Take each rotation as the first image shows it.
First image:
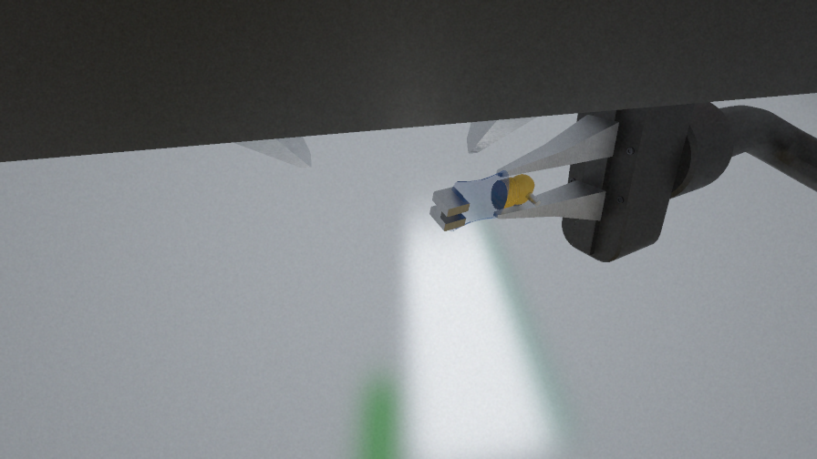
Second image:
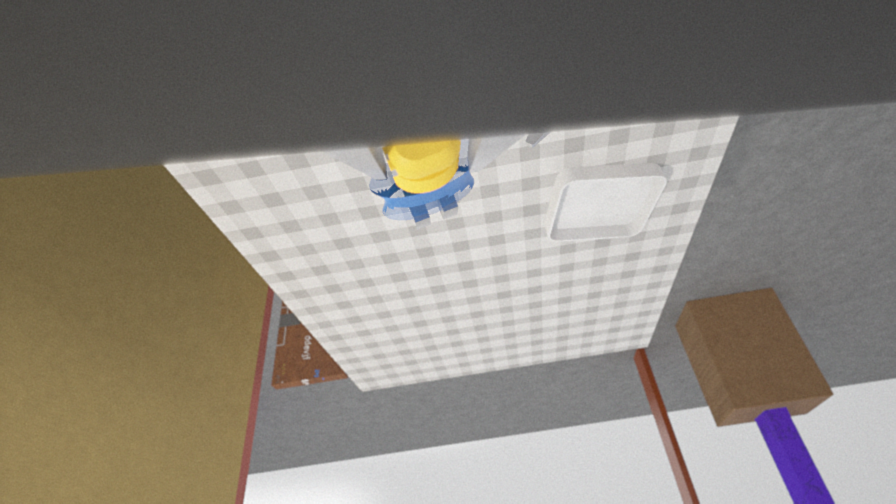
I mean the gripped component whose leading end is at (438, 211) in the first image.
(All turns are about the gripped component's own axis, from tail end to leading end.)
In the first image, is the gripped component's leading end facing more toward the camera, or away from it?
toward
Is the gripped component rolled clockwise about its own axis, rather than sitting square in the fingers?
yes
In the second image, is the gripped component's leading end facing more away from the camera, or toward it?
away
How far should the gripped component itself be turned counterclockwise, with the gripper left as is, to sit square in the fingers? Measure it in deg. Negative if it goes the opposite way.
16.1
